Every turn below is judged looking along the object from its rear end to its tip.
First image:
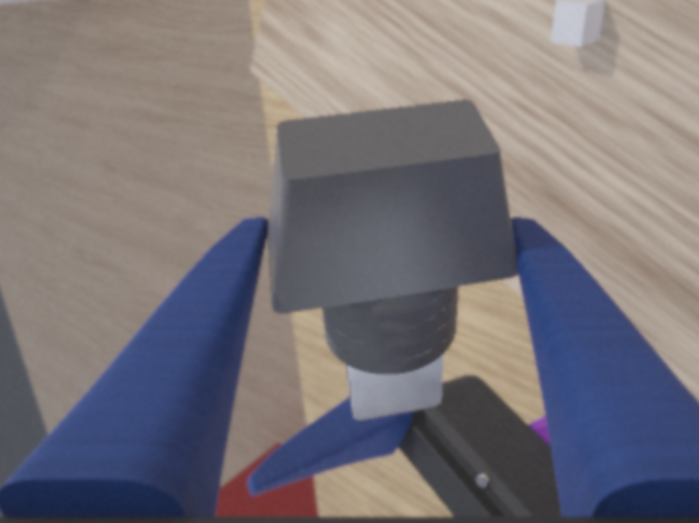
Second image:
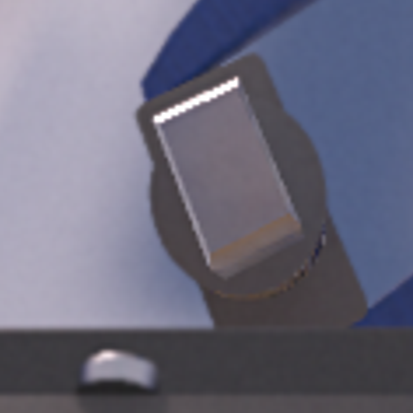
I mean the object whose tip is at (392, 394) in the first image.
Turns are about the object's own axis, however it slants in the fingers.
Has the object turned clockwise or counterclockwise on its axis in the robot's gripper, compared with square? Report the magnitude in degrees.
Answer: 10.8 degrees counterclockwise
